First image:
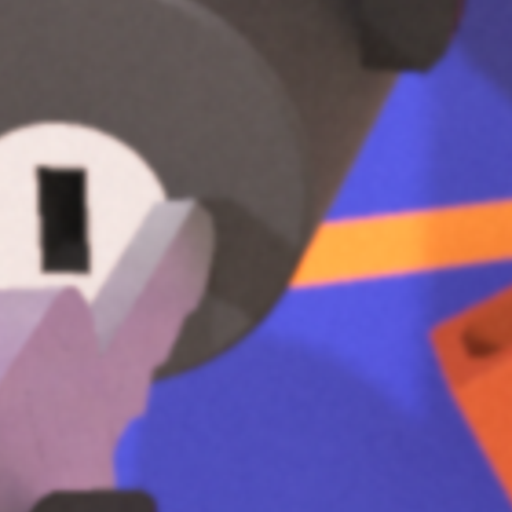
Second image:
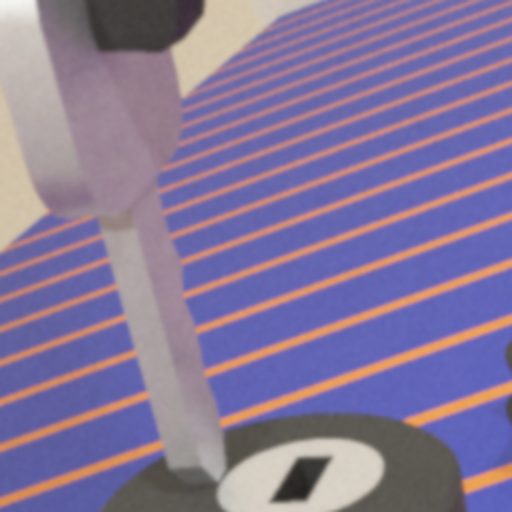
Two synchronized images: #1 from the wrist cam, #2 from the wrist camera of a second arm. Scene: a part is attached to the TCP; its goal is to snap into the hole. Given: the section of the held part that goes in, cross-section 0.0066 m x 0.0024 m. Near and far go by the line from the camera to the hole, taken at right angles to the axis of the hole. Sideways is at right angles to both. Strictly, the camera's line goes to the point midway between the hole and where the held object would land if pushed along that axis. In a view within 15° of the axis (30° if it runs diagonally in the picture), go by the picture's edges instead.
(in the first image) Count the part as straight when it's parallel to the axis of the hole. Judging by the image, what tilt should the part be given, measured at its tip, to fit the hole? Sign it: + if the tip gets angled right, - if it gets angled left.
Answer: 1.6°

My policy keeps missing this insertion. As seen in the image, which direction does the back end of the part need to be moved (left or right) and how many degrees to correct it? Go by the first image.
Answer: Left, 1.6 degrees

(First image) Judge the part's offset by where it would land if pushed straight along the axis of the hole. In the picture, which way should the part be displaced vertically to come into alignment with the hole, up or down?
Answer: Up

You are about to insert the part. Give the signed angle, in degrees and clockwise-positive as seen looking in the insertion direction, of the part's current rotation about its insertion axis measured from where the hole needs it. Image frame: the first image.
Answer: -4.1°

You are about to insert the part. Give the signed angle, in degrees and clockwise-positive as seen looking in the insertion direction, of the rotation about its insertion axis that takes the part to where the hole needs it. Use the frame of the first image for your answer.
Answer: +4.1°

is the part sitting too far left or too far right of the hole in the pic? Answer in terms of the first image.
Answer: too far right

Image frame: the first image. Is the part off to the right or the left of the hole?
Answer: It's off to the right.
